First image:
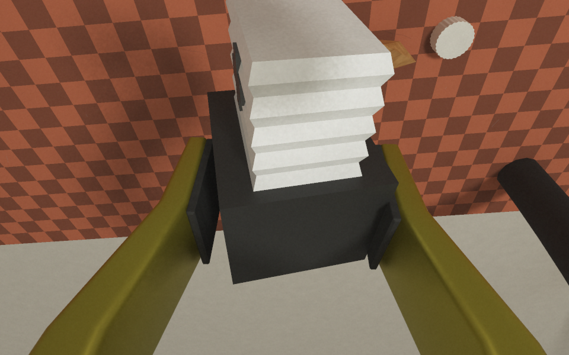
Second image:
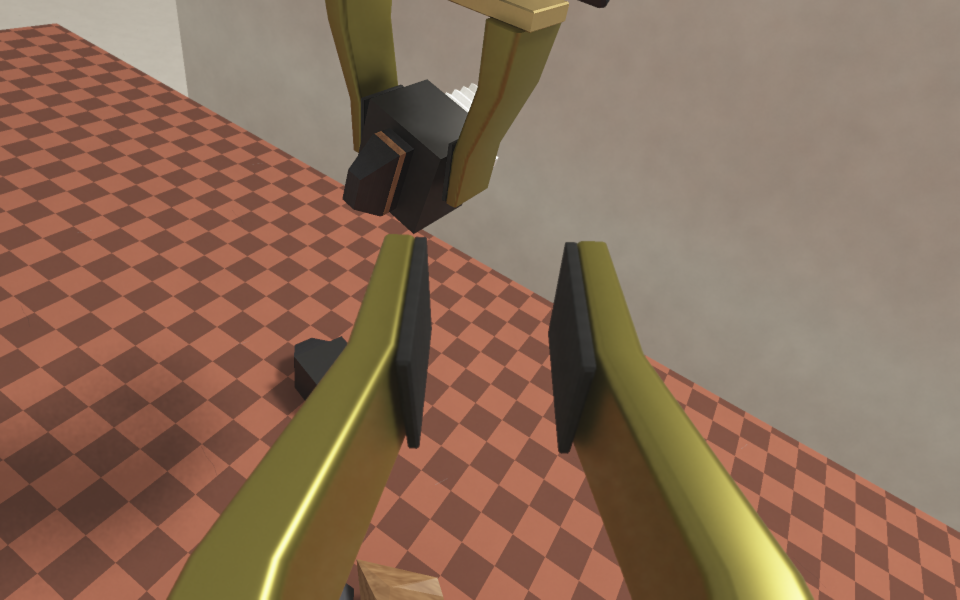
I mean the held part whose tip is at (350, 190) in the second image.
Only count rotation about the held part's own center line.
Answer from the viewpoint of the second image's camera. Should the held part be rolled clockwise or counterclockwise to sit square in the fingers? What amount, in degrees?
counterclockwise, 13.6°
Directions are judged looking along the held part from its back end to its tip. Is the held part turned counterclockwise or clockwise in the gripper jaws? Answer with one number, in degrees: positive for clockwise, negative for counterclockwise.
-13.6
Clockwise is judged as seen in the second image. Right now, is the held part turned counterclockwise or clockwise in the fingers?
clockwise
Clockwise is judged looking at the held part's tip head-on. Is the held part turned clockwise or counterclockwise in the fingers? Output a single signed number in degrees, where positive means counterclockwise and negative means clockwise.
-13.6
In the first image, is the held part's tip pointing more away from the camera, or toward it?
away
